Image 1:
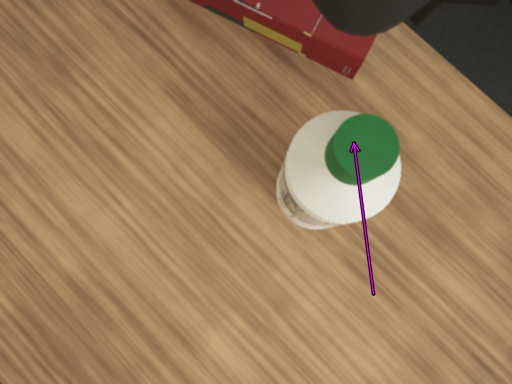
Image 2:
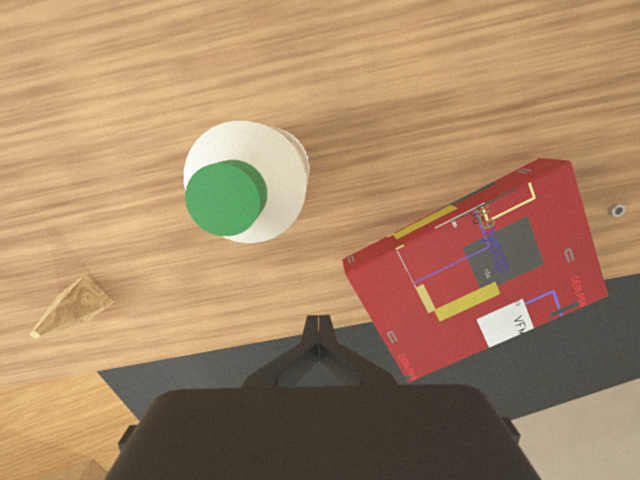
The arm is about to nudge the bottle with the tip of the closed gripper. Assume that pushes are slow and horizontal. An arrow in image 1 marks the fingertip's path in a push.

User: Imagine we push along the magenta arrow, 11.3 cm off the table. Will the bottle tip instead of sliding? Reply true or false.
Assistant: true
